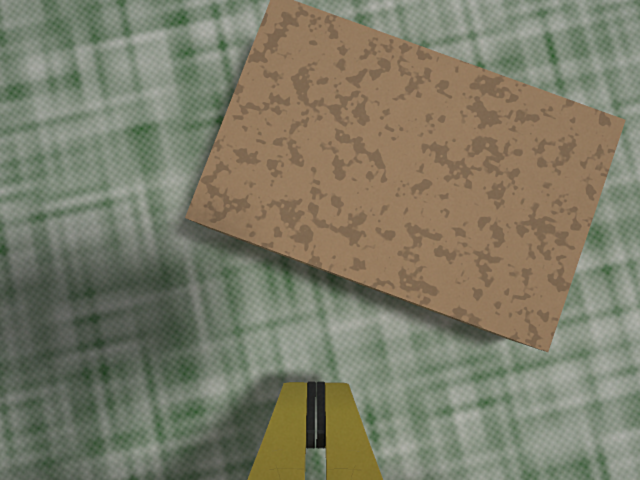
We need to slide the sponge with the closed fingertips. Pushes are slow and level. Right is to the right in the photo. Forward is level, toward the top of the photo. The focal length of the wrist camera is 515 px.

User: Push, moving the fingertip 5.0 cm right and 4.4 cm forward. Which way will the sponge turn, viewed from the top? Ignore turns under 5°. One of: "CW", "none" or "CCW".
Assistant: CCW

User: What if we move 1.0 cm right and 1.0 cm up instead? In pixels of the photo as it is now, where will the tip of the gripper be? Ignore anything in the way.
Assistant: (357, 398)

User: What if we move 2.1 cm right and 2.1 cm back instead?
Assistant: (396, 471)

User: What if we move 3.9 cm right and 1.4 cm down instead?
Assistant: (452, 378)
